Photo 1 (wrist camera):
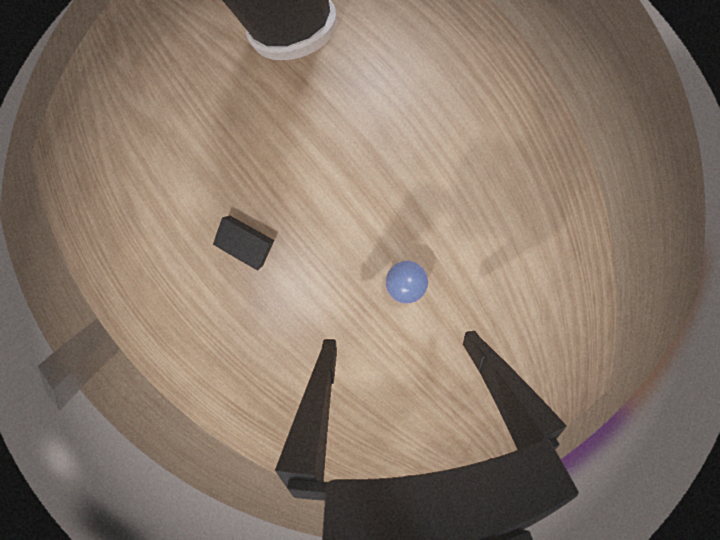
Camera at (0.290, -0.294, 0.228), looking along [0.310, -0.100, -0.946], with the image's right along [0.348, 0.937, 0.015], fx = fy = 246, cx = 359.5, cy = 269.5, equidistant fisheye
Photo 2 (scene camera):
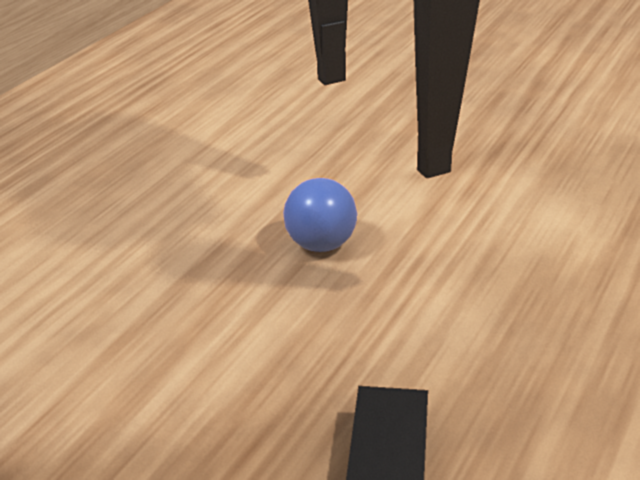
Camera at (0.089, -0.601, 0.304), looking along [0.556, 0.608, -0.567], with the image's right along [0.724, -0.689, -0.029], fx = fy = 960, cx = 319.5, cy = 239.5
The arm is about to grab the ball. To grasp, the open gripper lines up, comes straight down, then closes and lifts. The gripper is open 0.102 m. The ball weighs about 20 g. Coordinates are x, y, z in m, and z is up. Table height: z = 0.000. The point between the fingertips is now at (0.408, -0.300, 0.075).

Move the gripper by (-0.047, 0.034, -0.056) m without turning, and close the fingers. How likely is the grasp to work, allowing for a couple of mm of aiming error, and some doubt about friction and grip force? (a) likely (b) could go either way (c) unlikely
c
